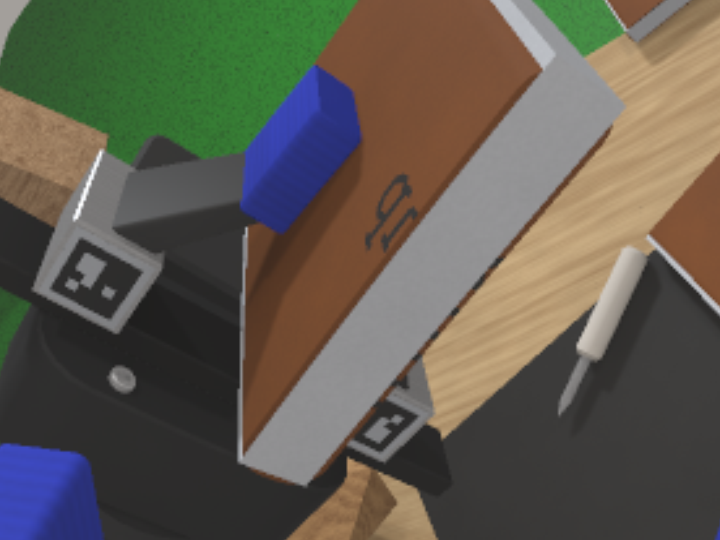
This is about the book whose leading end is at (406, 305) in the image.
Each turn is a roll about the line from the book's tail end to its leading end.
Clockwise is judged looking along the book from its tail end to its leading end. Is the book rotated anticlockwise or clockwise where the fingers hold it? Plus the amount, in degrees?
clockwise, 5°
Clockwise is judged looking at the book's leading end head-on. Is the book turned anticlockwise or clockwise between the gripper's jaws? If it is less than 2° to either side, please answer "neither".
anticlockwise
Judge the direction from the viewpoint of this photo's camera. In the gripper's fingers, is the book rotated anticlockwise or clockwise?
anticlockwise
